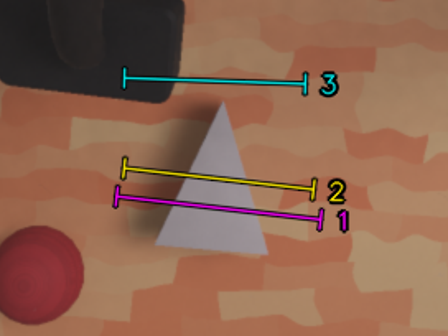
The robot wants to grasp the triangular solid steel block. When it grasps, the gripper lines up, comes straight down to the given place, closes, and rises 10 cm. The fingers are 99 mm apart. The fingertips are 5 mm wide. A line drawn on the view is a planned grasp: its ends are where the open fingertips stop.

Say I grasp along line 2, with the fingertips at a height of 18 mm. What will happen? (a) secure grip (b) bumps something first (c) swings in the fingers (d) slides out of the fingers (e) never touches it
a
